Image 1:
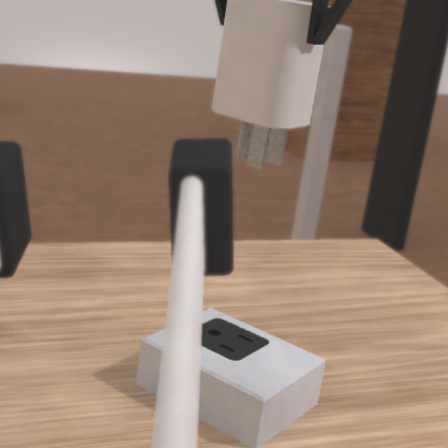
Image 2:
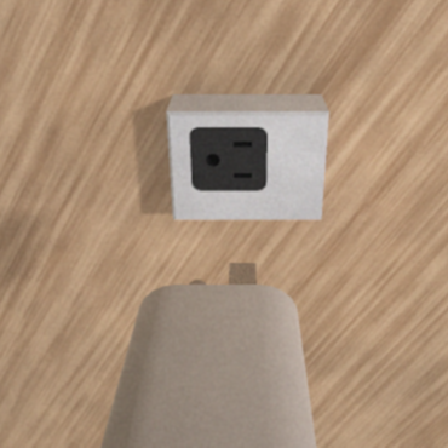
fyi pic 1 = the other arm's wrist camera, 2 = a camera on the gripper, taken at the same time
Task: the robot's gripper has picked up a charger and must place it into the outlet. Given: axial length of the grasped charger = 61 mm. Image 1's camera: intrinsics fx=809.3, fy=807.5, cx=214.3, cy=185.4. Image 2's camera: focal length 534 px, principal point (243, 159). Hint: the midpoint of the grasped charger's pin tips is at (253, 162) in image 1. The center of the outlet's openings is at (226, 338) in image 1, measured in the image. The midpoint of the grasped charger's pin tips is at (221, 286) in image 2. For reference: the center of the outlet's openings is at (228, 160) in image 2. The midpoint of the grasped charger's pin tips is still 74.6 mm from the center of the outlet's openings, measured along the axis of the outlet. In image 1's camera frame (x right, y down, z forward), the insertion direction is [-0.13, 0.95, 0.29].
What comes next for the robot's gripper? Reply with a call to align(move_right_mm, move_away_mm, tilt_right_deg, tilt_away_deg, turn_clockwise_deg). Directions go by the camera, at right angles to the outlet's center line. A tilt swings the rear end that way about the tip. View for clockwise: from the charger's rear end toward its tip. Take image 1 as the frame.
align(-0.1, 0.1, -1, -1, 0)
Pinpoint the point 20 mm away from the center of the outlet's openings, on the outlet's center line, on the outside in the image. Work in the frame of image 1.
(232, 293)
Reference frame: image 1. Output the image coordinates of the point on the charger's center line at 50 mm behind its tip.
(274, 29)
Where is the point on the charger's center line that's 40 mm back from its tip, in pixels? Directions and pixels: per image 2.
(213, 425)
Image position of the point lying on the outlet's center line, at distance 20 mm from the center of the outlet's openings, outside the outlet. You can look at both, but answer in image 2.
(227, 184)
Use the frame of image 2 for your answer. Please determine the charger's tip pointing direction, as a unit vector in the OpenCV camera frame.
[0.00, -0.40, 0.92]
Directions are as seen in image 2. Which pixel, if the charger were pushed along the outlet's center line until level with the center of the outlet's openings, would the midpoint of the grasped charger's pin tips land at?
(229, 160)
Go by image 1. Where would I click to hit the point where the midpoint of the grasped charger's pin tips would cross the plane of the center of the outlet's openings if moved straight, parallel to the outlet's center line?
(226, 338)
